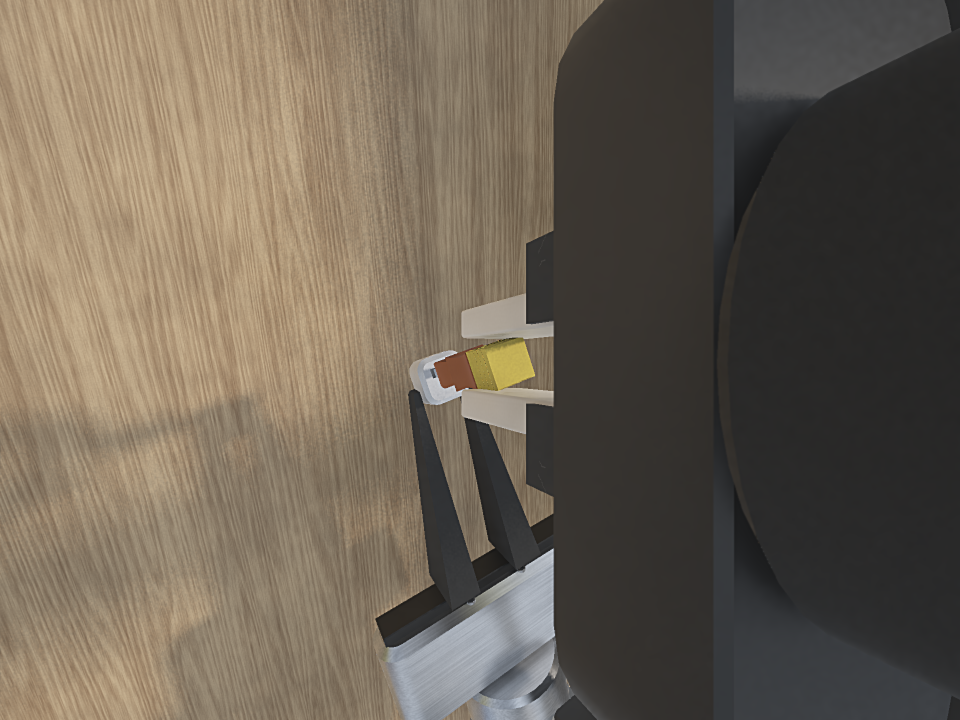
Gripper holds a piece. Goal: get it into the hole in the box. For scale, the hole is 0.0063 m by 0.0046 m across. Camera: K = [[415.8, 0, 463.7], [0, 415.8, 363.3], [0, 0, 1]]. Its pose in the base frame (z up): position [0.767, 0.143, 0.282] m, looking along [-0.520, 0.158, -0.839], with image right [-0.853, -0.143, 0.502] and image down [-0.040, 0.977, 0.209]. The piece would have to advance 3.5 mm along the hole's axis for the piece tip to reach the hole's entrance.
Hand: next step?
It's lined up and straight, so slide it straight in.
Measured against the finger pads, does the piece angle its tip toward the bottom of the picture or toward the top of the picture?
down
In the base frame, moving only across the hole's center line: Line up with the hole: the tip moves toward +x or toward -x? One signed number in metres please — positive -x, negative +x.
0.000
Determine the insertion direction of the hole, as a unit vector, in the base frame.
[-0.14, 0.26, -0.96]
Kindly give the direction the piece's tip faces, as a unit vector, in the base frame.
[-0.14, 0.26, -0.96]
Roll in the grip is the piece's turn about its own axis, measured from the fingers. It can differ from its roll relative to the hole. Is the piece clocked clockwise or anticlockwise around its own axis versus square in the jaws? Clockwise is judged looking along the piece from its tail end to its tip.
anticlockwise
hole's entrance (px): (437, 371)
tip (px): (439, 371)
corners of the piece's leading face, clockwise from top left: (433, 369), (444, 365), (446, 373), (435, 377)
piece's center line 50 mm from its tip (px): (488, 365)
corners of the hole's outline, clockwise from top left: (429, 369), (441, 365), (444, 374), (433, 378)
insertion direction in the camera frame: [-0.40, 0.06, 0.92]
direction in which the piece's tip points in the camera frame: [-0.40, 0.06, 0.92]
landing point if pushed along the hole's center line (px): (437, 371)
